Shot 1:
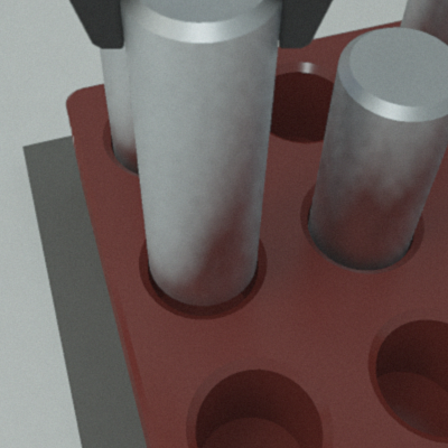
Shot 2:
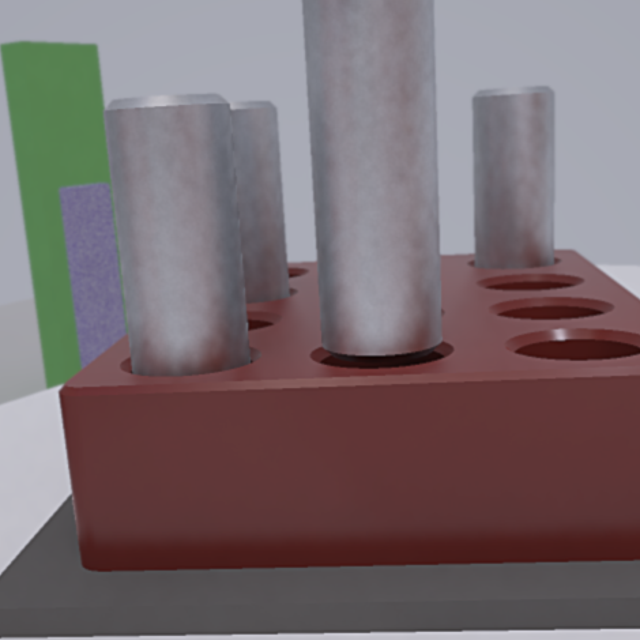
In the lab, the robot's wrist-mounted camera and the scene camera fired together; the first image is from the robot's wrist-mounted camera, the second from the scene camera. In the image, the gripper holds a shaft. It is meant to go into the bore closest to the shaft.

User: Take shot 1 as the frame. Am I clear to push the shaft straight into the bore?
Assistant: Yes. It's lined up and straight, so push it straight in.
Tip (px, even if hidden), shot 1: [202, 261]
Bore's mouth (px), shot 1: [203, 261]
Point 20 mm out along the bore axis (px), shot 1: [202, 214]
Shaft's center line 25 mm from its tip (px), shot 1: [202, 202]
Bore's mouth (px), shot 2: [381, 351]
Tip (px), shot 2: [382, 350]
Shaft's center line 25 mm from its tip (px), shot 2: [377, 233]
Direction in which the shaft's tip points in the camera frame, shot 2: [0.06, 0.96, 0.28]
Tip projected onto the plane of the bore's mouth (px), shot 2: [382, 351]
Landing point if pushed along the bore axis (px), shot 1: [202, 261]
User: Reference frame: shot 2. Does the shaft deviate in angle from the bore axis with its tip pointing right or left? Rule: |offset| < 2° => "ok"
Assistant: ok
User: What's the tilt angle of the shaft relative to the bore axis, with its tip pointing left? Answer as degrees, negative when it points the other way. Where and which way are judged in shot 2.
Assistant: 0
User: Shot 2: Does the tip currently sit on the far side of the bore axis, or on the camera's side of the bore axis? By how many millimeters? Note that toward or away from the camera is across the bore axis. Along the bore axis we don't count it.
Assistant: 0.0 mm
